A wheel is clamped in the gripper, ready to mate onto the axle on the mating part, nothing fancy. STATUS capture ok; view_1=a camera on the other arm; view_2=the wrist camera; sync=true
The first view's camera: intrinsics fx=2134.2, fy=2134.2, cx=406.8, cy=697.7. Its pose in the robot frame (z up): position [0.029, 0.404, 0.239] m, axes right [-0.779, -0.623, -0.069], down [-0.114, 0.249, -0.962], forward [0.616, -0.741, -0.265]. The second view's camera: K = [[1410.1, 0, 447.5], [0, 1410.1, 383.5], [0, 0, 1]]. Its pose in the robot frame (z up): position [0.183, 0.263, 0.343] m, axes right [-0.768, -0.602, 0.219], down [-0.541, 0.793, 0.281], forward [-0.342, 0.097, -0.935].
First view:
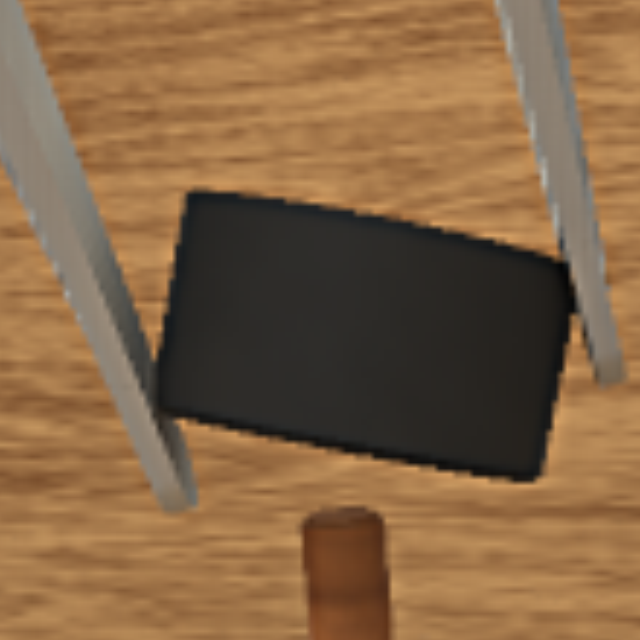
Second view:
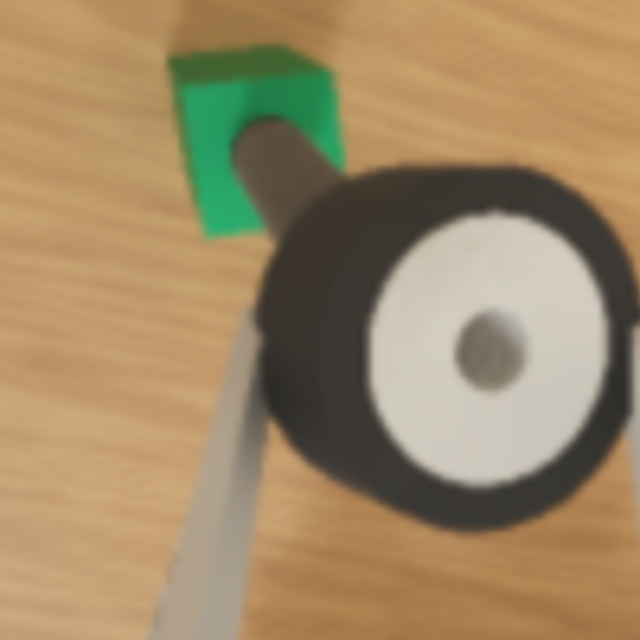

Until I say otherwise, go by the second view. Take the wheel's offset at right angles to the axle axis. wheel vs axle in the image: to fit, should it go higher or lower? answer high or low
high
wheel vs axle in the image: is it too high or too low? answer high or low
low
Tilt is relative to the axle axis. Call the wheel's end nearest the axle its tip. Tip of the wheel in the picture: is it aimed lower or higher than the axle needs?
lower
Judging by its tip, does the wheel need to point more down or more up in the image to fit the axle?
up
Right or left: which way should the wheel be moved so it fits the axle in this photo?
left
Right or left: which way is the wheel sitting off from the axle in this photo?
right
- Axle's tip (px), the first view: (341, 513)
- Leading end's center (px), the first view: (345, 447)
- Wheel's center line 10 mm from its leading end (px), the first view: (367, 324)
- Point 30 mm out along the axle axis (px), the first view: (312, 137)
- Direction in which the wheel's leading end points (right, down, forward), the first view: [-0.19, 0.97, 0.13]
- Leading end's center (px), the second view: (406, 331)
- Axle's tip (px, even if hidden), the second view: (388, 308)
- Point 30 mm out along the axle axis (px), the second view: (455, 394)
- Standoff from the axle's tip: 5.6 mm
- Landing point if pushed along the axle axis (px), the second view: (395, 318)
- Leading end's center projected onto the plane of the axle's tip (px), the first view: (350, 515)
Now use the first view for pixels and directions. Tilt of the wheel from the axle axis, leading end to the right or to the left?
Left
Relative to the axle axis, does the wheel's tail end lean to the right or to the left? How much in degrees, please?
15° right
